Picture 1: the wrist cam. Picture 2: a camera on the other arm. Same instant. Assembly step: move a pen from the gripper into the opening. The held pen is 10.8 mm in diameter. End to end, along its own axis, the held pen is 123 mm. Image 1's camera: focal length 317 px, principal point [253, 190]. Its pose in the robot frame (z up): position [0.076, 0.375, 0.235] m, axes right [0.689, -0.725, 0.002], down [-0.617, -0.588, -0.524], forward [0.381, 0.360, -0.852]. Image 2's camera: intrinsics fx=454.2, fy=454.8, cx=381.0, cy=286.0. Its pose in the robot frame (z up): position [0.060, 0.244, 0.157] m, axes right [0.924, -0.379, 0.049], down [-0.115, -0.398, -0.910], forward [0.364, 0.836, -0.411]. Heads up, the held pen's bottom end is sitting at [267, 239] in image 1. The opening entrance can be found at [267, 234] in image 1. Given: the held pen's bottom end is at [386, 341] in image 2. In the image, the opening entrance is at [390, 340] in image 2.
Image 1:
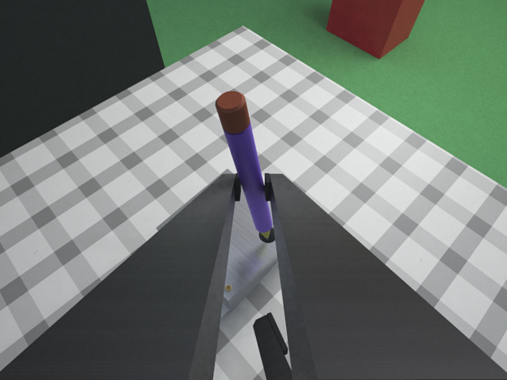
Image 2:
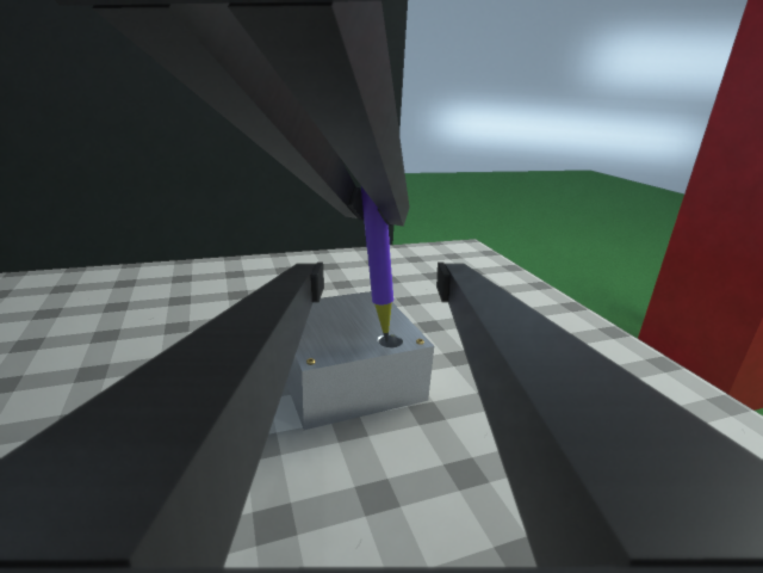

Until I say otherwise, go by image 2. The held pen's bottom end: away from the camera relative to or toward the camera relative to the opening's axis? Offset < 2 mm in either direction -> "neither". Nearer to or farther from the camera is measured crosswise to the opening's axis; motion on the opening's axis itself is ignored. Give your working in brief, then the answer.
Image 2: lower end at [386, 341], opening at [390, 340]
Image 1: lower end at [267, 239], opening at [267, 234]
Let g be the gap along the axis, d the offset away from image 2's camera, and s the offset to the right in image 2
s ≈ -1.8 mm
In image 2 it looks -0.5 mm out along the axis: 0.86 g + 0.52 d = -0.5
In image 1 it looks -3.2 mm out along the axis: 0.4 g + 0.81 d + 0.43 s = -3.2
Solving: g = 1.8 mm, d = -3.9 mm
Answer: toward
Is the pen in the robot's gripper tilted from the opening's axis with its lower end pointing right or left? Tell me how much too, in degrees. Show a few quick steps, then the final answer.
Lower end at [386, 341]
50 mm back along its center line: [378, 247]
If it were straight, that would be at [392, 248]
The difference has a component of 14.3 px left
At about 2.14 px/mm, that's 14.3 / 2.14 = 6.7 mm
Its top leans asin(6.7 / 50) = 8° that way, so its lower end points right
Answer: right, 8 degrees
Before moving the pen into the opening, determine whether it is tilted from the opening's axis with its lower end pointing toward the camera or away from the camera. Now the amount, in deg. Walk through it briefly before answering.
If it were straight, the pen would be seen about 59° from end-on
It's seen about 62° from end-on
Its top leans 62 - 59 = 3° away from the camera, so its lower end points toward the camera
Answer: toward, 3 degrees
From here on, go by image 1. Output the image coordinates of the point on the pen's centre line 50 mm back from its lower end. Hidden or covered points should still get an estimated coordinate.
[257, 202]
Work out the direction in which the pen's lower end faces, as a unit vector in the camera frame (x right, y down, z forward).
[0.14, 0.52, 0.84]
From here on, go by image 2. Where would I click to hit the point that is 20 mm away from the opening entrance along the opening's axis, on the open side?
[392, 306]
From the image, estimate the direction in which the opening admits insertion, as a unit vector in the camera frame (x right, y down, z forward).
[-0.05, 0.91, 0.41]
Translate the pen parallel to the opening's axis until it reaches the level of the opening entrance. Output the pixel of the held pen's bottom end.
[386, 344]
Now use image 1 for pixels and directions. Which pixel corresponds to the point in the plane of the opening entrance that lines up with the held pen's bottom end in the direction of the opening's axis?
[267, 240]
